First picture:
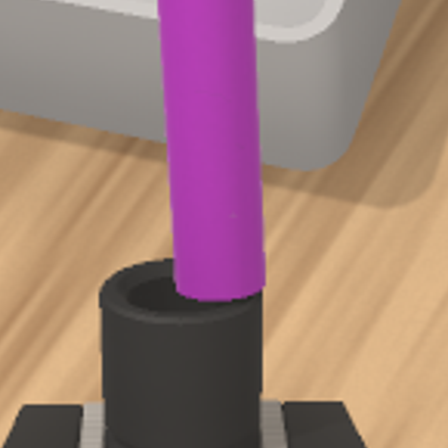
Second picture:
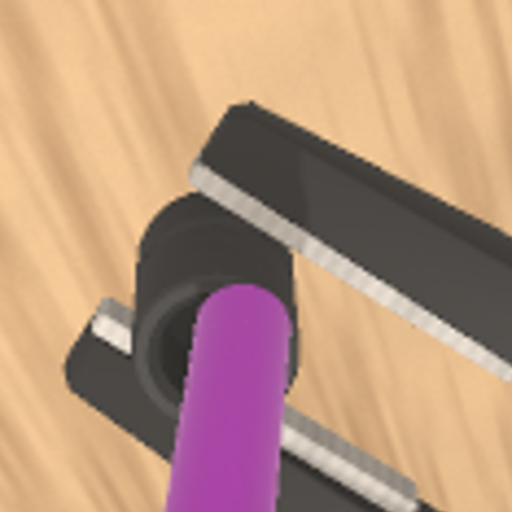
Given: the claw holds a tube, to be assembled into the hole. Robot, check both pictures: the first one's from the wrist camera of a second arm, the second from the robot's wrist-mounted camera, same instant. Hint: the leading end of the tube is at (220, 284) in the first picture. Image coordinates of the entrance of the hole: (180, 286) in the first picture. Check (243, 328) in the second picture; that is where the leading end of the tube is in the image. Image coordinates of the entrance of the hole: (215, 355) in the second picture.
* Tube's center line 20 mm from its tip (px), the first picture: (208, 59)
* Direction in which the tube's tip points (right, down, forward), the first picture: [0.07, 0.92, 0.38]
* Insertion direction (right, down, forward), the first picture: [0.02, 0.91, 0.42]
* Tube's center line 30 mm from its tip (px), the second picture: (222, 491)
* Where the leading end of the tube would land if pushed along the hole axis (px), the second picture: (243, 326)
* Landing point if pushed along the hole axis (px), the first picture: (220, 288)
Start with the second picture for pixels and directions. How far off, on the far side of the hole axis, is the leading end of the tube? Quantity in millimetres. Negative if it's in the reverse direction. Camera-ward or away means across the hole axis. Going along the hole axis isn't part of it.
-2.7
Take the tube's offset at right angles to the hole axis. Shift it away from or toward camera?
Away
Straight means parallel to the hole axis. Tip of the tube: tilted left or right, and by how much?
Right by 4°
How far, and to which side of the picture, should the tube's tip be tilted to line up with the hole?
4° to the left
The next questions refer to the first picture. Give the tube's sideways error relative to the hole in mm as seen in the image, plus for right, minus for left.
+3.5 mm
